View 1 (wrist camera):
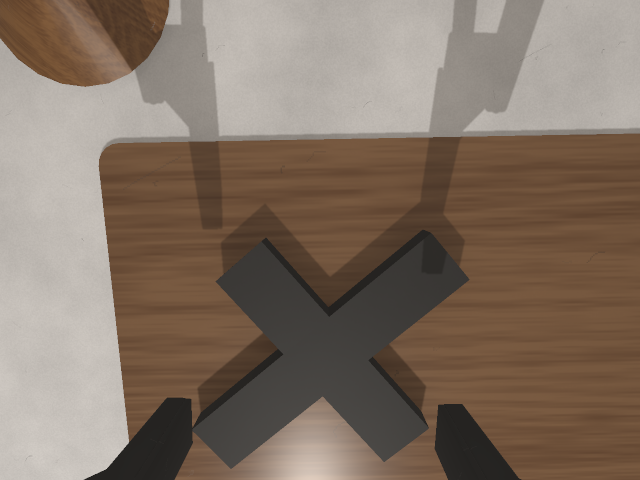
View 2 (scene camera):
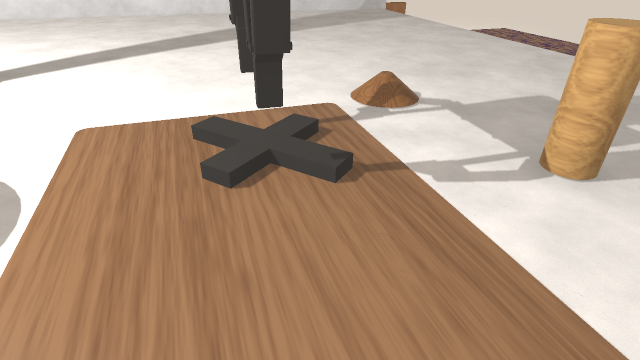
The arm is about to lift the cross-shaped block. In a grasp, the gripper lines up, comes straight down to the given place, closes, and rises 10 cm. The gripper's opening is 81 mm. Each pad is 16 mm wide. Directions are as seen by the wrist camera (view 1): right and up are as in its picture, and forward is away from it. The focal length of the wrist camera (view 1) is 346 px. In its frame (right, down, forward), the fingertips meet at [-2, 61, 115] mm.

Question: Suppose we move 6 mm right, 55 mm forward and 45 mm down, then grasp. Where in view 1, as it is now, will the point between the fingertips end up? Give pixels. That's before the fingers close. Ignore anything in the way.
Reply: [328, 456]

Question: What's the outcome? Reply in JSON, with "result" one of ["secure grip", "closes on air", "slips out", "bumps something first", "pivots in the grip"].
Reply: {"result": "bumps something first"}

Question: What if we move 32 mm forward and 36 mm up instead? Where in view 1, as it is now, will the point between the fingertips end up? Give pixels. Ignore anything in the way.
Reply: [315, 299]

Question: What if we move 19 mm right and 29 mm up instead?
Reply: [371, 336]
